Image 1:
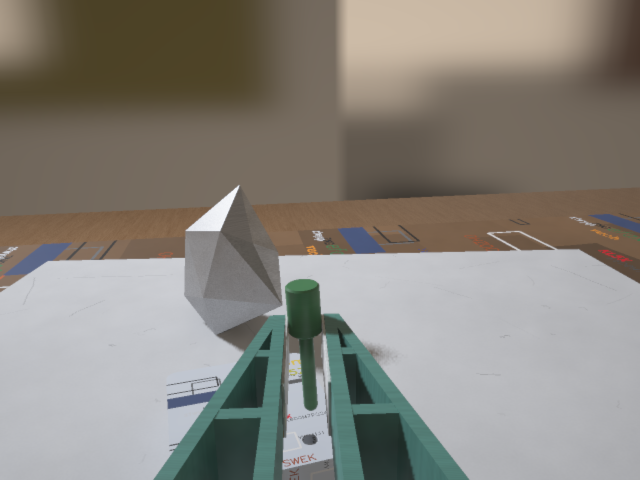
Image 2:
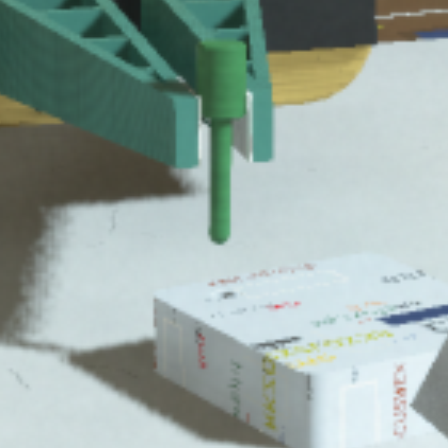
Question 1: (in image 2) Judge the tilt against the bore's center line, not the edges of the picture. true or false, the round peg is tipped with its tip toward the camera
true
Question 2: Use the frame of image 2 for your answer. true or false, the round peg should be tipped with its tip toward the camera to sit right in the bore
false
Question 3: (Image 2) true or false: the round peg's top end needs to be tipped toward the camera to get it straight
true
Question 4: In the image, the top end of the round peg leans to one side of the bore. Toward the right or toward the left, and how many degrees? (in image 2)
Toward the right, 2°
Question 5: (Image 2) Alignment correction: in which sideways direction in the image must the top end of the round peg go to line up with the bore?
Left
